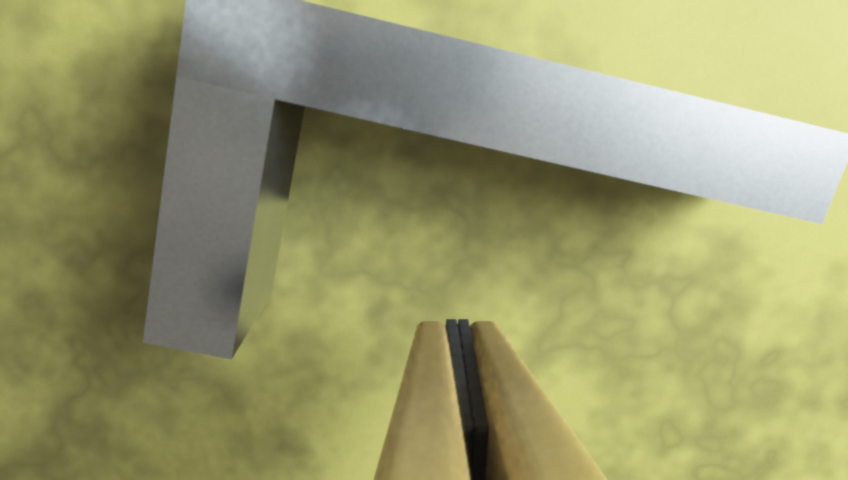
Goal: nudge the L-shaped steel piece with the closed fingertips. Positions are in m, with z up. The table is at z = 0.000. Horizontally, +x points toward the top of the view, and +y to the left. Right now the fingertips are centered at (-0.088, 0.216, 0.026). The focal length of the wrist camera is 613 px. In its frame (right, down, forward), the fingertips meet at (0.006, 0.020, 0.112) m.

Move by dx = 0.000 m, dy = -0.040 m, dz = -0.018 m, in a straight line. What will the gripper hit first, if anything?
Nothing

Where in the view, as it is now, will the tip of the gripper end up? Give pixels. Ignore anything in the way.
(636, 311)
